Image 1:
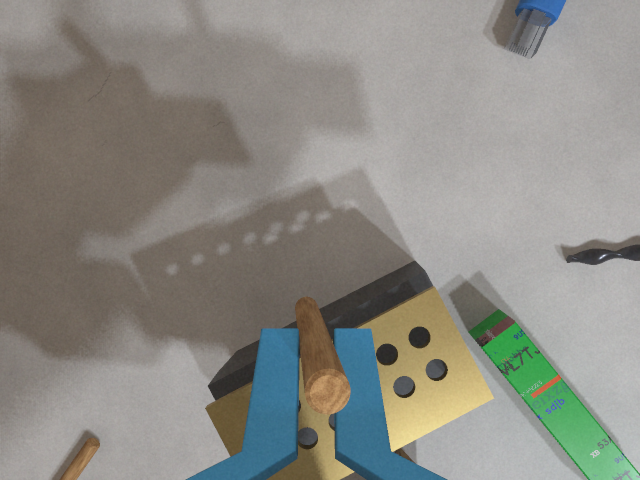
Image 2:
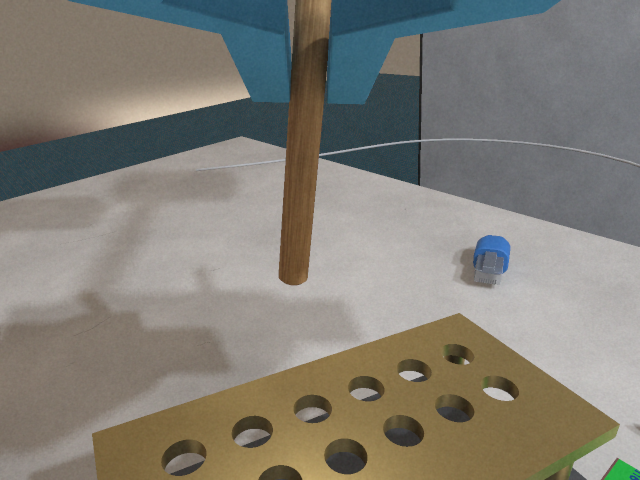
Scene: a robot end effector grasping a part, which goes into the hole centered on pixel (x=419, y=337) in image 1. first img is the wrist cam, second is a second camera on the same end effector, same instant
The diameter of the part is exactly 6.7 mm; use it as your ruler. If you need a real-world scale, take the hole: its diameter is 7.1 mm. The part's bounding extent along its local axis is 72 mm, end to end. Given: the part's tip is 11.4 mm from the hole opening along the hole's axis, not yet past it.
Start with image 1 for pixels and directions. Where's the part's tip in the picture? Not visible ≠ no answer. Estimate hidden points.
(306, 307)
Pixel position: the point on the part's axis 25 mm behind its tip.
(310, 325)
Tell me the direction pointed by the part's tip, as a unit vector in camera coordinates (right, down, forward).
[-0.06, -0.01, 1.00]
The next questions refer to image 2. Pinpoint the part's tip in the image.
(292, 279)
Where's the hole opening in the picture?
(457, 353)
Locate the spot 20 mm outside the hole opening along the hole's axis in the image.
(470, 272)
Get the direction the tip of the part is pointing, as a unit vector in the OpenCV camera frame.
[-0.09, 0.91, 0.41]
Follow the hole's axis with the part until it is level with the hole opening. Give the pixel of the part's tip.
(293, 321)
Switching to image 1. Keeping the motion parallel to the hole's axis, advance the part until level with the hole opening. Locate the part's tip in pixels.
(307, 302)
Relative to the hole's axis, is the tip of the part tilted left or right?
Left
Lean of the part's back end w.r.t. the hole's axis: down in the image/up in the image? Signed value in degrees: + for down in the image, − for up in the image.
1
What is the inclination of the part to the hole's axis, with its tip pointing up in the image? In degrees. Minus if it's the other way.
1
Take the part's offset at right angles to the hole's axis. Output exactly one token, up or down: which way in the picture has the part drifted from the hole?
up
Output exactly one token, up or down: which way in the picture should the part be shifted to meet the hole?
down
